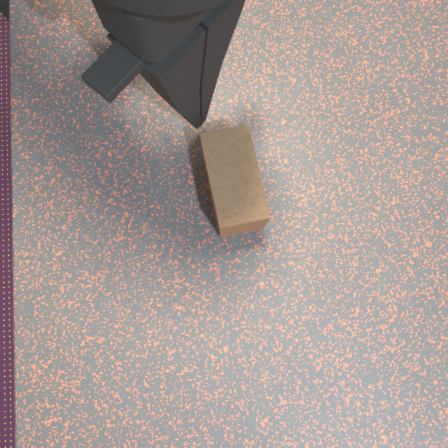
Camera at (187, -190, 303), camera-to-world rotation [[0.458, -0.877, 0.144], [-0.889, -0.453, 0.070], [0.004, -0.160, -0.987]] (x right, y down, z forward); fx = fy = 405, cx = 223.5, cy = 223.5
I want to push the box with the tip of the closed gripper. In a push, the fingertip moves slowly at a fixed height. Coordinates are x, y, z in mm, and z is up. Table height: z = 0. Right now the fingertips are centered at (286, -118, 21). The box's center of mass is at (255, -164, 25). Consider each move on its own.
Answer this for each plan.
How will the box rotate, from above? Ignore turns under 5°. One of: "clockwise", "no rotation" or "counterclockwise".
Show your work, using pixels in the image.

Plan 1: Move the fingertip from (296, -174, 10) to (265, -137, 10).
Center of mass: (233, 185)
Path: (270, 149) to (207, 162)
Looking along the push, its line passes 25 mm right of the center of mass.
Pushing on the right turns it counterclockwise.
Answer: counterclockwise

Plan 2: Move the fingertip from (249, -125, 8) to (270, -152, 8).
Center of mass: (233, 185)
Path: (183, 175) to (227, 166)
Looking along the push, its line passes 19 mm left of the center of mass.
Pushing on the left turns it clockwise.
Answer: clockwise

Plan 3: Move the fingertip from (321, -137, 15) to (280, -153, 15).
Center of mass: (233, 185)
Path: (240, 98) to (235, 153)
The line of the push goes through the center of mass.
That leaves almost no lever to turn it.
Answer: no rotation
